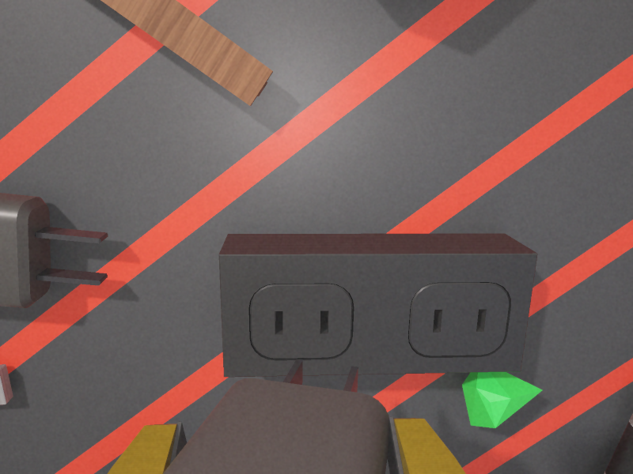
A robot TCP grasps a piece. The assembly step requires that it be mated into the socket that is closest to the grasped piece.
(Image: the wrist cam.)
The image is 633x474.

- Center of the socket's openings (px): (301, 322)
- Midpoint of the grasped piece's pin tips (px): (326, 375)
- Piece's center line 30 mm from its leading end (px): (290, 459)
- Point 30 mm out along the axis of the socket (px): (305, 382)
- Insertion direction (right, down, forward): [-0.06, -0.27, 0.96]
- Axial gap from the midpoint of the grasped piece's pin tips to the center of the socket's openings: 26.9 mm
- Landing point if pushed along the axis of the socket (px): (319, 323)
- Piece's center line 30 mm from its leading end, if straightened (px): (341, 471)

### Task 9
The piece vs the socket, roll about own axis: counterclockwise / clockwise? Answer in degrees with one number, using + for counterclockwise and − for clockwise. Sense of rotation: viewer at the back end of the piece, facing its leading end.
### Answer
0

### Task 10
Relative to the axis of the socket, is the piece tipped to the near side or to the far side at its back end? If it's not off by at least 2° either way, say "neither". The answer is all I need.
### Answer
Near side

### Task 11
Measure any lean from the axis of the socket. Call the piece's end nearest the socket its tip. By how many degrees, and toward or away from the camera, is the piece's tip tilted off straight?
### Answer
5 degrees, away from the camera.

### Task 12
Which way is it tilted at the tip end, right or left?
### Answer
right

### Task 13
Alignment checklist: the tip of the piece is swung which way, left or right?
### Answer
right

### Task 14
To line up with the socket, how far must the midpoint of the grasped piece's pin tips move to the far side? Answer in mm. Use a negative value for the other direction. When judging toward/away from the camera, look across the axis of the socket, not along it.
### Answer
-0.7
